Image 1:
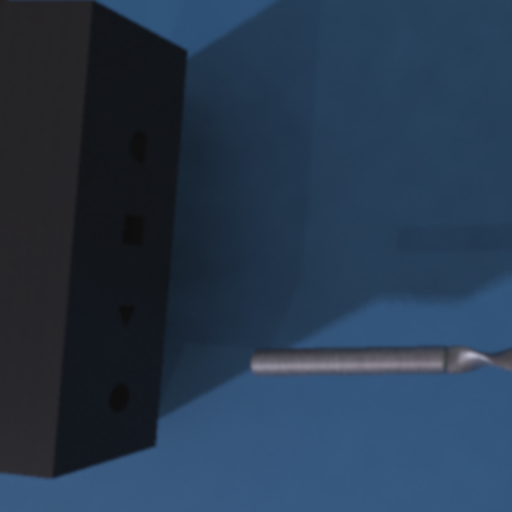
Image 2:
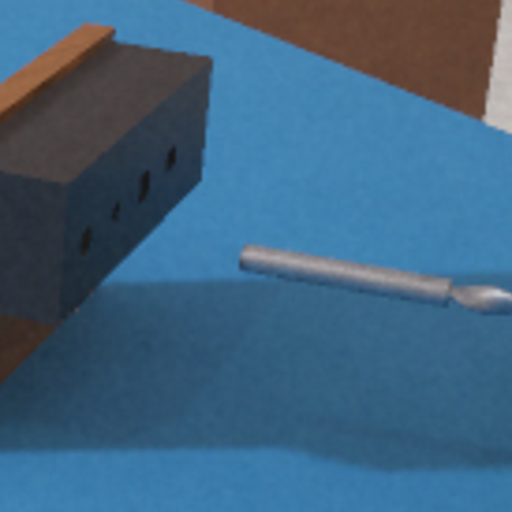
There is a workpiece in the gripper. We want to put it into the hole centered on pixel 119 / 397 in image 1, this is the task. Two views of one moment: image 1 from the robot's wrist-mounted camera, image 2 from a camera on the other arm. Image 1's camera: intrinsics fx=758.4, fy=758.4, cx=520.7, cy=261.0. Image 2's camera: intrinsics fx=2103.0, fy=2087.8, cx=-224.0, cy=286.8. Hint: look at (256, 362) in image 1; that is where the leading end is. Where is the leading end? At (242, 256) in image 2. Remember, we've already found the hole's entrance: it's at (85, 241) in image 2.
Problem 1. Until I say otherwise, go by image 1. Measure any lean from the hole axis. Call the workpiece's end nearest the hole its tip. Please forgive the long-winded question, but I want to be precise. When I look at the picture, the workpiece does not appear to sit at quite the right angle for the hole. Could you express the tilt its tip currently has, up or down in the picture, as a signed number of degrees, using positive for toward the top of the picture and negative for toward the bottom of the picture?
-5°
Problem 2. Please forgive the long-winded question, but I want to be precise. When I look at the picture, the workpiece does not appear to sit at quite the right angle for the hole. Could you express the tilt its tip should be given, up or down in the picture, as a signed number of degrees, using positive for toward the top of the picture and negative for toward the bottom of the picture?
+5°
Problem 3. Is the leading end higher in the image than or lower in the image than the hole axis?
Higher
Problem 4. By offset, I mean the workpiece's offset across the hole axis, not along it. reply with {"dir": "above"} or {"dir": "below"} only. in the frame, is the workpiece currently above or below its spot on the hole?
{"dir": "above"}
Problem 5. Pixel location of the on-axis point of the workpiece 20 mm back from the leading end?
(393, 360)
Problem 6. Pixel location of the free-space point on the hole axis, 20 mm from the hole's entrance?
(249, 410)
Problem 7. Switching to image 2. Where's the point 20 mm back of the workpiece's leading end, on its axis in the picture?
(391, 283)
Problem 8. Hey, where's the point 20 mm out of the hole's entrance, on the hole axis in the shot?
(226, 270)
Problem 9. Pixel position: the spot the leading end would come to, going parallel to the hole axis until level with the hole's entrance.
(102, 228)
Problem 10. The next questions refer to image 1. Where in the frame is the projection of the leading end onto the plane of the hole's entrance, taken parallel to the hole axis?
(125, 351)
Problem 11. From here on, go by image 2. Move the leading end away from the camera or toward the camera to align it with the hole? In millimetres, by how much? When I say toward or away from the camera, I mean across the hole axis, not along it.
6.2 mm toward
